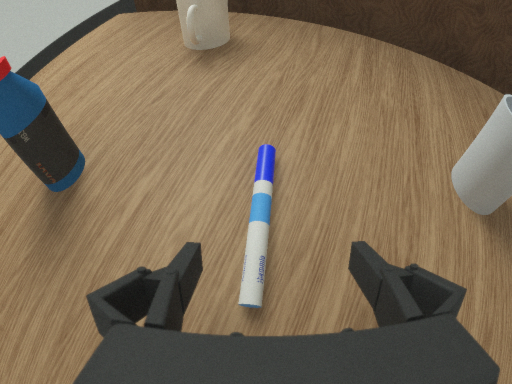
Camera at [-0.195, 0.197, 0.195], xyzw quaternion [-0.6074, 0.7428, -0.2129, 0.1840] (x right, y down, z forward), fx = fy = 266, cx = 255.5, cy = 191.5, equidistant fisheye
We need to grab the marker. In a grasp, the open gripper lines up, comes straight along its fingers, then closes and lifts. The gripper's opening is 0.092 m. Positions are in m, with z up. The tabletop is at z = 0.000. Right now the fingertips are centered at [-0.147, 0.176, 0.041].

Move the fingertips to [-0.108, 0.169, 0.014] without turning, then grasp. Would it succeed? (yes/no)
yes

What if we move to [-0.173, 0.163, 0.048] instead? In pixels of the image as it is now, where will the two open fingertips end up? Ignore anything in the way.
[229, 292] and [386, 285]

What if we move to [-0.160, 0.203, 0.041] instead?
[162, 282] and [315, 286]

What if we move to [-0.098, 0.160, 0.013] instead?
[222, 206] and [337, 206]
